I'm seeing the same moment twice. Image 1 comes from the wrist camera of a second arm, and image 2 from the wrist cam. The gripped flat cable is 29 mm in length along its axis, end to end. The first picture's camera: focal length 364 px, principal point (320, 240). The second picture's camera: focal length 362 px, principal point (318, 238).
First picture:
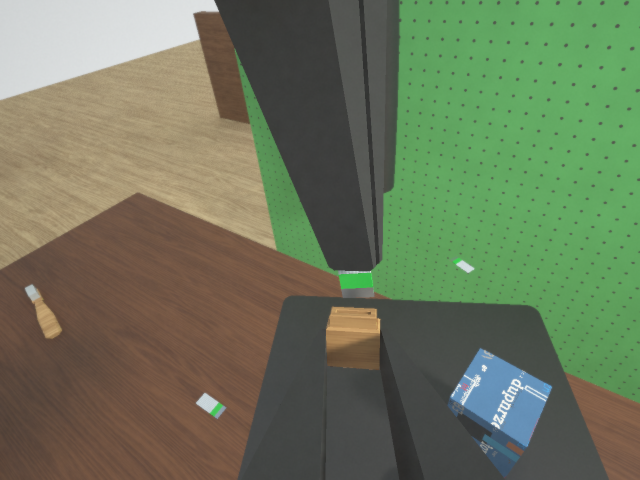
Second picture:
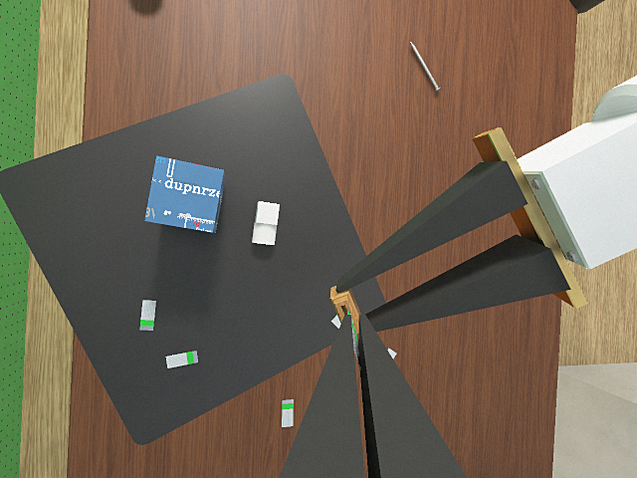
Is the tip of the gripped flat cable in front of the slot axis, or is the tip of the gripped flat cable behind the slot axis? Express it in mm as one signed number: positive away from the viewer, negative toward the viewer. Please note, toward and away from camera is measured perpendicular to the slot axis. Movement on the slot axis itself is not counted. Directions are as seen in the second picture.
-2.8
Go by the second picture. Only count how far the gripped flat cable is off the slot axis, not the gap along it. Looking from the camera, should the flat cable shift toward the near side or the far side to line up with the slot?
Far side
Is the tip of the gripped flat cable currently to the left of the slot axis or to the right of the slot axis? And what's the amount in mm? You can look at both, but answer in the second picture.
Right, 1.6 mm
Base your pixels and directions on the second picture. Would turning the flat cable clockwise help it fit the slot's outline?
No.
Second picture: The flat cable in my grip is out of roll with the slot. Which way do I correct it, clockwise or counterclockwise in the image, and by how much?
Counterclockwise, by 5°.
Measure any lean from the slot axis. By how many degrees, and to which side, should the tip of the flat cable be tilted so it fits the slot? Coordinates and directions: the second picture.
2° to the right
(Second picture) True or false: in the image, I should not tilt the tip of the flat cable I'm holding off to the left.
True
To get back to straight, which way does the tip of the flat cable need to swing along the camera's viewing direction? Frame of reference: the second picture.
Away from the camera
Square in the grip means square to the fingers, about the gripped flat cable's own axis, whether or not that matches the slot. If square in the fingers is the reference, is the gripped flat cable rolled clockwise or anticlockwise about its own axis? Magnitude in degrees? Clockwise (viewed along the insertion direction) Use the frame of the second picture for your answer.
Anticlockwise, 16°
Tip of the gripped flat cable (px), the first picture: (358, 297)
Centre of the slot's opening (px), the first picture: (353, 311)
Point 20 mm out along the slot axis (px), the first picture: (352, 265)
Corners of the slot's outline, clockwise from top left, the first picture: (336, 309), (370, 311), (370, 313), (336, 312)
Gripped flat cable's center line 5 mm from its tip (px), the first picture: (356, 285)
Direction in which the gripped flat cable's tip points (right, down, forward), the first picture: [0.18, 0.93, 0.32]
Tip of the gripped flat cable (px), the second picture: (351, 318)
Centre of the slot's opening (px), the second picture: (347, 318)
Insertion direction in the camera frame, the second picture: [0.05, -0.16, 0.99]
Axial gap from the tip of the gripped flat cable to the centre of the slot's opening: 8.0 mm
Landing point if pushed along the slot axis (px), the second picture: (350, 312)
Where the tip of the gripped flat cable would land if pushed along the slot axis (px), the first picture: (358, 315)
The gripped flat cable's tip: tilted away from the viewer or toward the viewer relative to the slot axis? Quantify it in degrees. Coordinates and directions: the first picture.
Toward, 1°
